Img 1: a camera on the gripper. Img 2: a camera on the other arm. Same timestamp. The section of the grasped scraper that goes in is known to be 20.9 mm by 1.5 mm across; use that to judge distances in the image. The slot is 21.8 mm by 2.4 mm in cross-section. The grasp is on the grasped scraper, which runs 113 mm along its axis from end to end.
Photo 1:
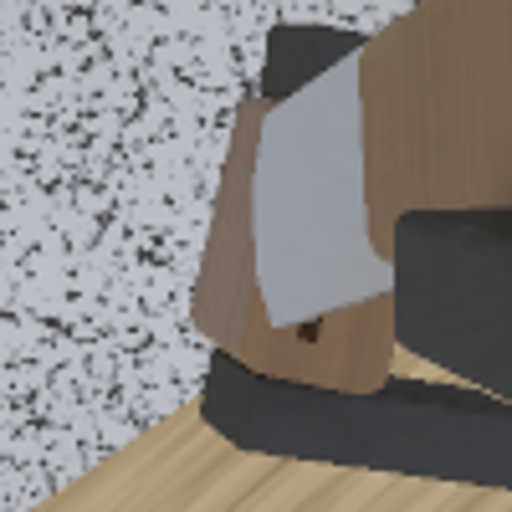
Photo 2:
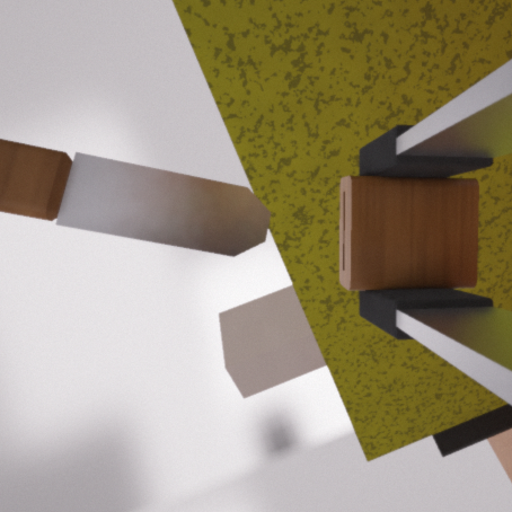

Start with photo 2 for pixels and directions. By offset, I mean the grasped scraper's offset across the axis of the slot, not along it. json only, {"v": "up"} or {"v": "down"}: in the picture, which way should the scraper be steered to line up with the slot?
{"v": "down"}
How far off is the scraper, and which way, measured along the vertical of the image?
0.9 mm toward the top
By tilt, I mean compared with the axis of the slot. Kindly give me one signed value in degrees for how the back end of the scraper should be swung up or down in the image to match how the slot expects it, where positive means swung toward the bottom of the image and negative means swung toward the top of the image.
+11°
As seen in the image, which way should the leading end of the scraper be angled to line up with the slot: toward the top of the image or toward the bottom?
top
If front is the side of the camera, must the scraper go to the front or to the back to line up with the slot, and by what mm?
To the front, 12.1 mm.
